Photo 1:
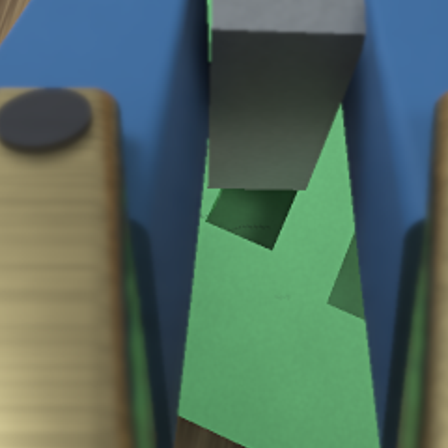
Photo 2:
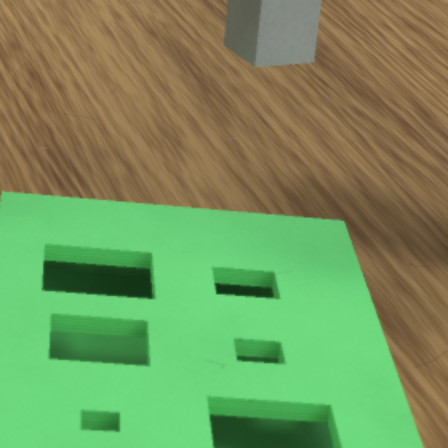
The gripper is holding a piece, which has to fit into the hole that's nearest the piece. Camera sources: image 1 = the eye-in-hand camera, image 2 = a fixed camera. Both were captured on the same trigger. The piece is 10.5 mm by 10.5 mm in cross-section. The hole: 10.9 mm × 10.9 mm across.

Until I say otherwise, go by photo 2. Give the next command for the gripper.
Twist the piece 23° clockwise, as seen from its rear end. Shift the piece 1.5 mm right and 2.6 mm toward the camera. Then slide it straight in.
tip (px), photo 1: x=257, y=142
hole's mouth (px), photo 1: x=253, y=203
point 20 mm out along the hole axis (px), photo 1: x=255, y=164
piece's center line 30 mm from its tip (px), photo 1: x=279, y=19
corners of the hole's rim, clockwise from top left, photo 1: x=235, y=157, x=300, y=185, x=272, y=250, x=205, y=221
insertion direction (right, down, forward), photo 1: [-0.04, 0.41, 0.91]
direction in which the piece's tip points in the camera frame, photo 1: [-0.08, 0.42, 0.91]
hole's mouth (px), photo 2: x=245, y=282
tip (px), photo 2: x=268, y=53
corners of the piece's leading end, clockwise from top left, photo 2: x=223, y=45, x=281, y=41, x=313, y=62, x=254, y=67
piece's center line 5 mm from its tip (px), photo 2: x=271, y=22
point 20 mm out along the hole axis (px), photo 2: x=261, y=170
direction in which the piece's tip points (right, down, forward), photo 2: [-0.09, 0.83, 0.55]
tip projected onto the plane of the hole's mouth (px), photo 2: x=238, y=275
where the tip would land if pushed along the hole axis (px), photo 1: x=252, y=222

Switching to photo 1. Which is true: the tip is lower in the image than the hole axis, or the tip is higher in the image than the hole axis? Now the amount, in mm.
lower, 3.0 mm

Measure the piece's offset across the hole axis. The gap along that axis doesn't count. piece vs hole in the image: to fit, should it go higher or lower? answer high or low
high
